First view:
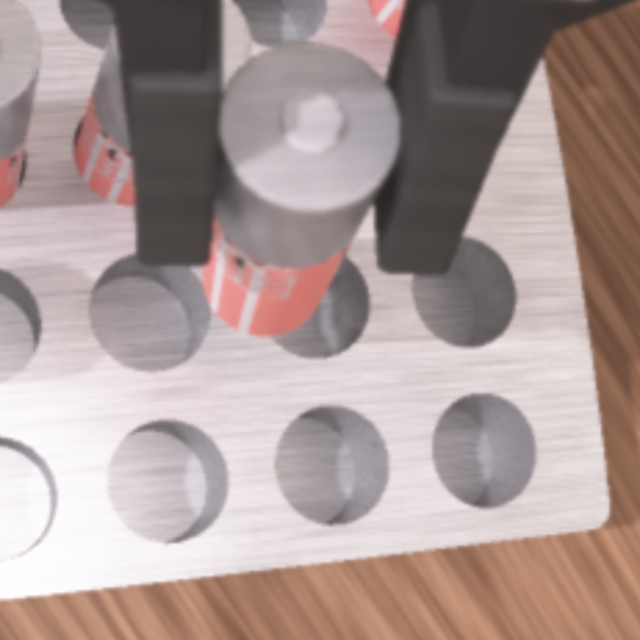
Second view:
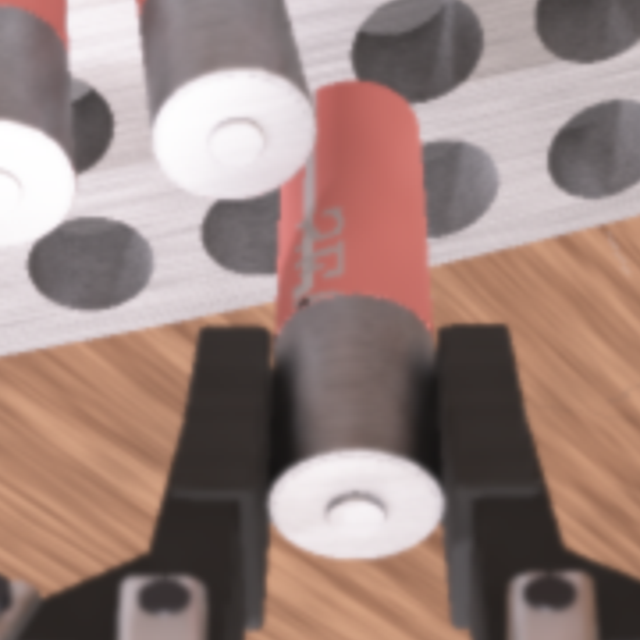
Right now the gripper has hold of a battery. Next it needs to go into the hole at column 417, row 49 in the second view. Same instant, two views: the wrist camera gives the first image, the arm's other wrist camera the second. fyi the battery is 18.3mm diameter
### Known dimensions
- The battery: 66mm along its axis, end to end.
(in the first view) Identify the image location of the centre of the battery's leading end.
[263, 277]
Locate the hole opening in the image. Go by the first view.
[313, 300]
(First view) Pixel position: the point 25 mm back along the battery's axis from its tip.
[277, 232]
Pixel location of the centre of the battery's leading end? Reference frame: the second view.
[352, 133]
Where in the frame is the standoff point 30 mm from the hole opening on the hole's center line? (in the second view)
[466, 178]
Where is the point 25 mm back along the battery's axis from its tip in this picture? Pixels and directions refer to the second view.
[353, 256]
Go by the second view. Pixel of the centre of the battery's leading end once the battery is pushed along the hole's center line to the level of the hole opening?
[331, 63]
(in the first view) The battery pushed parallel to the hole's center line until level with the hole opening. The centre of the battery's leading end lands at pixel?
[238, 299]
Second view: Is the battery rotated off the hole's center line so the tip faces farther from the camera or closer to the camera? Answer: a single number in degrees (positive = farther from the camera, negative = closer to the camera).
3
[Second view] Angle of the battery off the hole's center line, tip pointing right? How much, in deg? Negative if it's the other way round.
9
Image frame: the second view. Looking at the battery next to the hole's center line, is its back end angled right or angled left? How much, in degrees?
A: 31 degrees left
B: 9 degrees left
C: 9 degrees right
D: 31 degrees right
B
